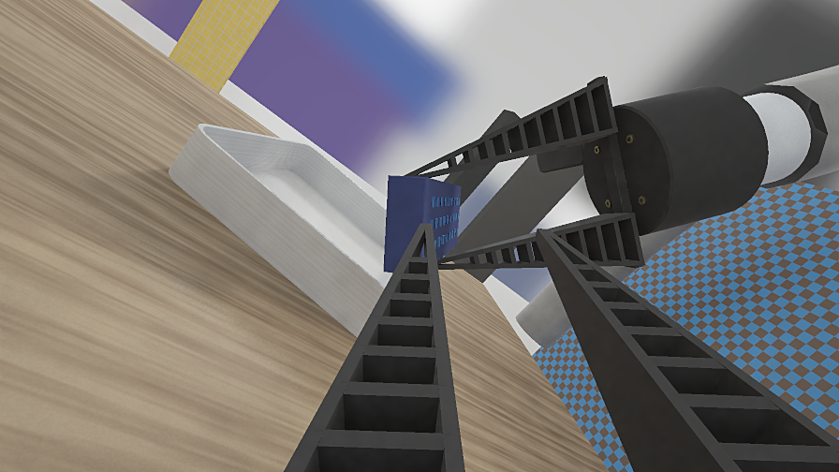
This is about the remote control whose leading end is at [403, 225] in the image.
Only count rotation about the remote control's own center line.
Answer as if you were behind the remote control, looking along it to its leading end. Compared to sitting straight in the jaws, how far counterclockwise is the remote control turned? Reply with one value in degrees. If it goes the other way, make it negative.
17

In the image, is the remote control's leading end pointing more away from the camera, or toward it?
toward

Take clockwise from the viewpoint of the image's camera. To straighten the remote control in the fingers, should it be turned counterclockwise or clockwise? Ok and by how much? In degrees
17 degrees counterclockwise
